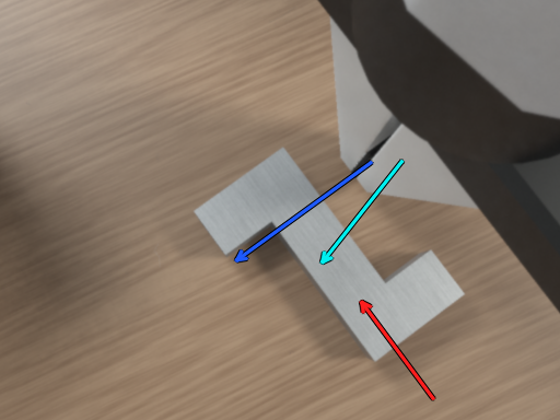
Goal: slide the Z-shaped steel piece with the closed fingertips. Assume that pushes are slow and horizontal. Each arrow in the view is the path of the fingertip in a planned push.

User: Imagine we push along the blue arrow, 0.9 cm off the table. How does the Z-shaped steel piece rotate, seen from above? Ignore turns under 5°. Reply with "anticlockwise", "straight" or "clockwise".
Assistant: anticlockwise
